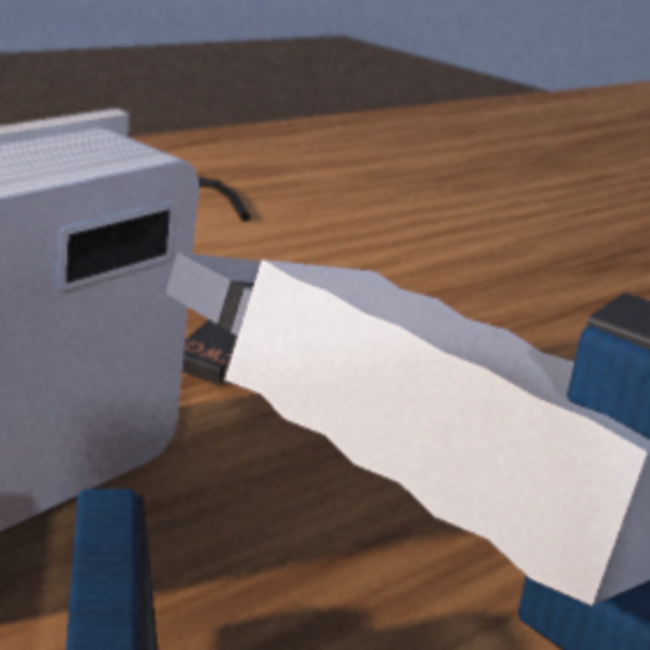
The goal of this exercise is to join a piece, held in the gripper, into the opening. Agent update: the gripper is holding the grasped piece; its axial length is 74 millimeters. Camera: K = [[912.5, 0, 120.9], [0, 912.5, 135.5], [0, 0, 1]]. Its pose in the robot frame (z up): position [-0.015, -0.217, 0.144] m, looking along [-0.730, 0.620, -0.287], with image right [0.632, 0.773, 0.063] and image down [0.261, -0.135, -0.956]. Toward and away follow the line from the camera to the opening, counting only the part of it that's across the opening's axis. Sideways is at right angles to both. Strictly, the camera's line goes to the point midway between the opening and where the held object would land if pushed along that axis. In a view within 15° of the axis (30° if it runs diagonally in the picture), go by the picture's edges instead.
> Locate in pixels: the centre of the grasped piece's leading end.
(216, 275)

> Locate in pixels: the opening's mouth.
(120, 245)

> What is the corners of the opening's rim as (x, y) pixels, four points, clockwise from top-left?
(68, 234), (170, 208), (166, 254), (65, 284)

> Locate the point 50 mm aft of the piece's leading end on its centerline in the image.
(473, 412)

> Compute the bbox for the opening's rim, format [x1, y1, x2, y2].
[65, 208, 170, 284]

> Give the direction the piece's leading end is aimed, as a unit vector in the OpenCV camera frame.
[-0.61, -0.25, 0.75]

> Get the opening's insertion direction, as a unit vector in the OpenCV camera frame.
[-0.63, -0.26, 0.73]

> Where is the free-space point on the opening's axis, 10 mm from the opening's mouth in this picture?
(152, 262)

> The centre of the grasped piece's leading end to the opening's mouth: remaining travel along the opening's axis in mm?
29.8 mm

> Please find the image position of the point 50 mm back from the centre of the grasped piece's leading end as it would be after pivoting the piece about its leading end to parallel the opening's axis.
(479, 413)

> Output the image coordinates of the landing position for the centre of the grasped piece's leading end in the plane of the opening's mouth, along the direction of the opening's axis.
(110, 219)

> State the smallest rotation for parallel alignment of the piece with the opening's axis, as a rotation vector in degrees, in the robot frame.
[0, 1, 2]

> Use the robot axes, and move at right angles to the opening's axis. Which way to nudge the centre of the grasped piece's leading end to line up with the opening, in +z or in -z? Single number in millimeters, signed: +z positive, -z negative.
-6.2

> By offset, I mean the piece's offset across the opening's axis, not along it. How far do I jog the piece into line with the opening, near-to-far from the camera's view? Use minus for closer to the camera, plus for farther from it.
+5.9 mm

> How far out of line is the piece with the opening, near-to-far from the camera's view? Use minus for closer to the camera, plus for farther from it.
-5.9 mm

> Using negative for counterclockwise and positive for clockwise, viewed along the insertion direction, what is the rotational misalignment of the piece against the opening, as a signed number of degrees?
+17°

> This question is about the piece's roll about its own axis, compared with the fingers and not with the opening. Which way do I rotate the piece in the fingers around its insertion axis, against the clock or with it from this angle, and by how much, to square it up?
Against the clock, 19°

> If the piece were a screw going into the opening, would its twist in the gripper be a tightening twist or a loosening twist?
It would be a tightening twist of 19 degrees.

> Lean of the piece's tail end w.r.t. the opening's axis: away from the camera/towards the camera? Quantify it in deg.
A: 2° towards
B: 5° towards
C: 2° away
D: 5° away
A

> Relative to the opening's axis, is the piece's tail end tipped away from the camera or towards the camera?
Towards

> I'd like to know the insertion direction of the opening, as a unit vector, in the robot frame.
[-1.00, 0.00, 0.00]

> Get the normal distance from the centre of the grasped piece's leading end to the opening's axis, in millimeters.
6.9 mm
